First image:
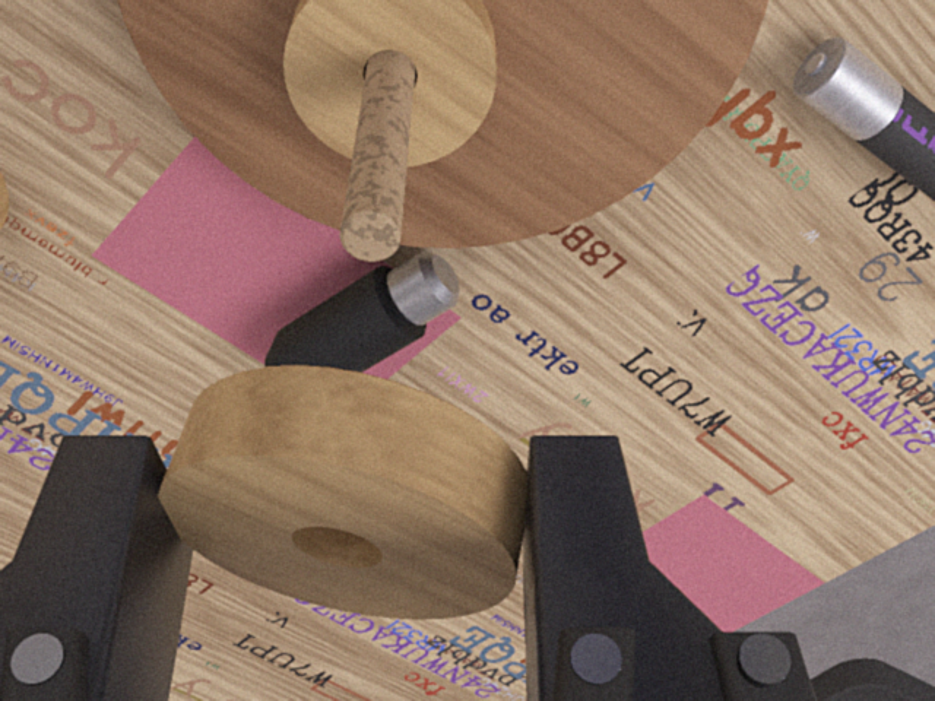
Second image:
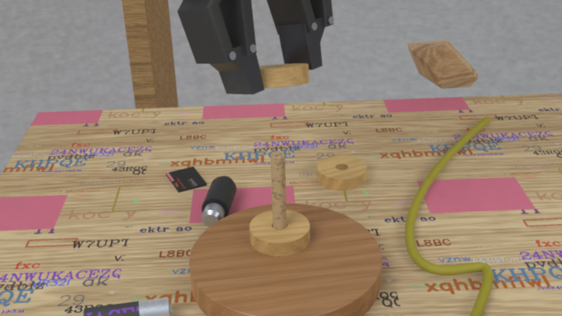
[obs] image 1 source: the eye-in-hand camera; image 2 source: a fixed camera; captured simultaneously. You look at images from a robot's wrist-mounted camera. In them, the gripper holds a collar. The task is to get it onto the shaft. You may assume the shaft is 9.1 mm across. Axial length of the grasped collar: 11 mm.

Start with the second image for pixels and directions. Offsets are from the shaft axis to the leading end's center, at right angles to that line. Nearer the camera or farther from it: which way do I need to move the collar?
Farther from it.

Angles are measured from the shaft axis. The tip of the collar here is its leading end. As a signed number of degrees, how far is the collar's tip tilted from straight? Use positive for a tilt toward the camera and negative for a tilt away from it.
+18°

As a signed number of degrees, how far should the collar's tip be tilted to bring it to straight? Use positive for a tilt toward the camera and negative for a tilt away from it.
-18°

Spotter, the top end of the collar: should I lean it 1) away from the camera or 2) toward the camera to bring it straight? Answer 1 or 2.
2

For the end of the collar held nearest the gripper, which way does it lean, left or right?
left

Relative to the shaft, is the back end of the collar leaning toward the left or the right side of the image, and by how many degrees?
Toward the left side, 3 degrees

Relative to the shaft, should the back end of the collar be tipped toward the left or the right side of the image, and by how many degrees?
Toward the right side, 3 degrees
